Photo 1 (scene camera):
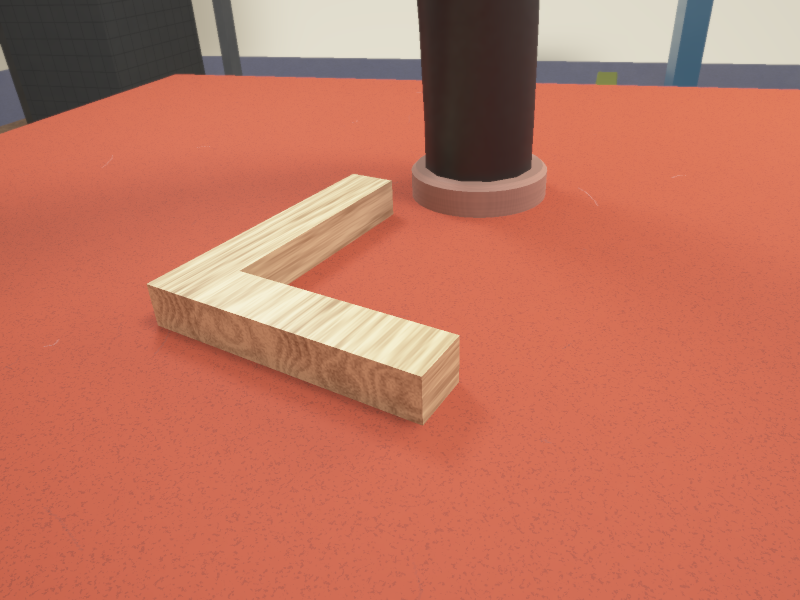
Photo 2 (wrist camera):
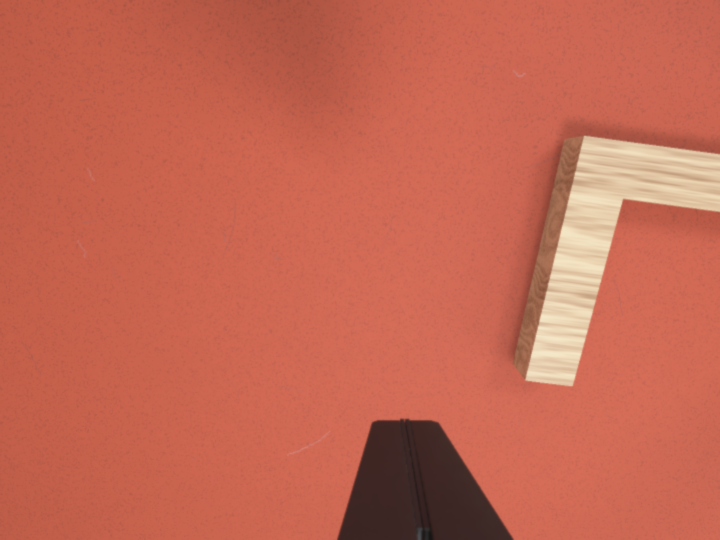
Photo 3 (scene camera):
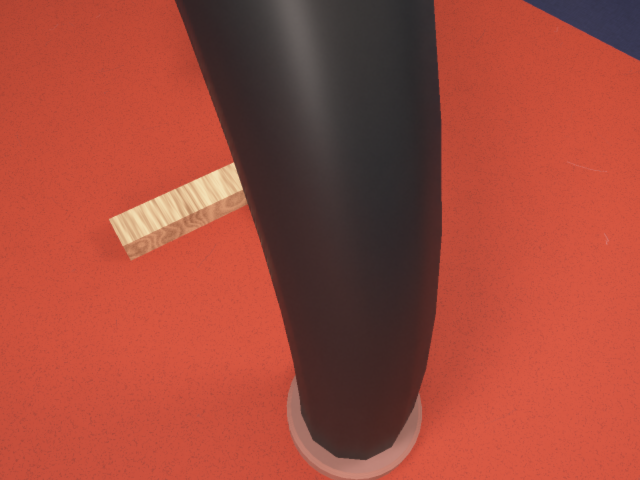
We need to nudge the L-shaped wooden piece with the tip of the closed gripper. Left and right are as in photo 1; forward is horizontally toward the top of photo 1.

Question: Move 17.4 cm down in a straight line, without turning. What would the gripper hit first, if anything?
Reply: The table
